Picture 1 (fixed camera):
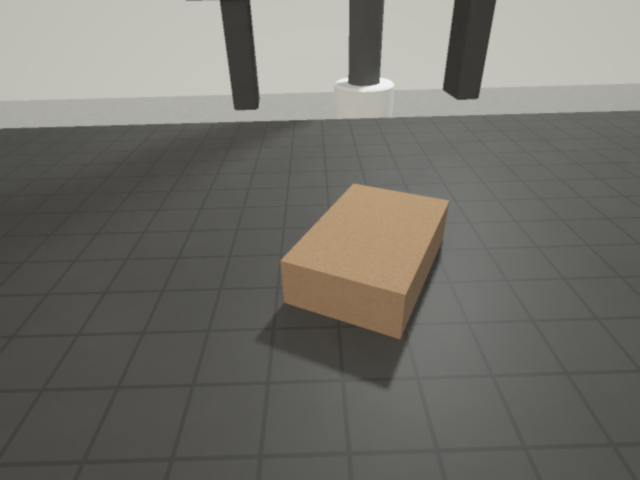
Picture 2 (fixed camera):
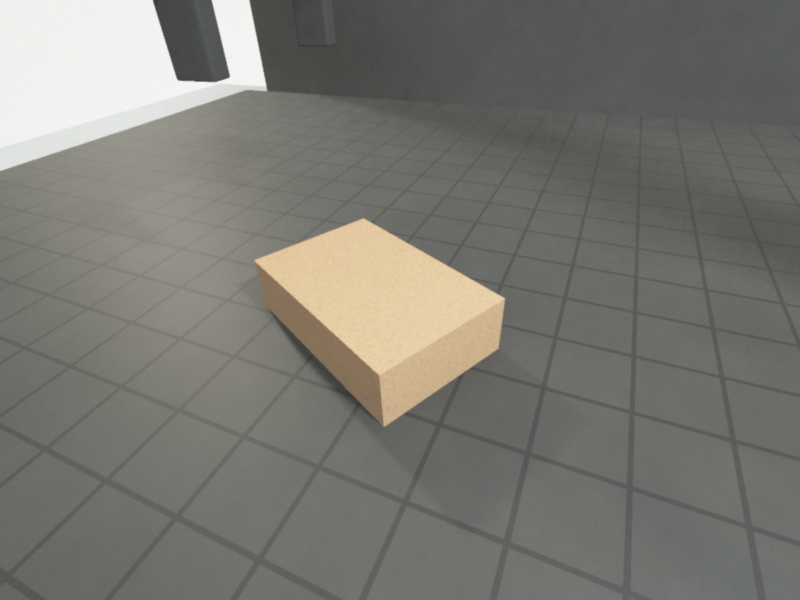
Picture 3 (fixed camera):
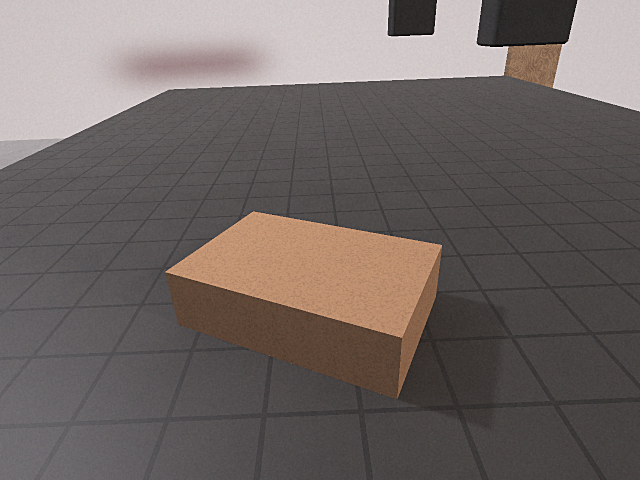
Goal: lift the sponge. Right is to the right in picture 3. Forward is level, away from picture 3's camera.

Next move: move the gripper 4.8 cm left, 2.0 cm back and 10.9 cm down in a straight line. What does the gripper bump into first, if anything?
The sponge
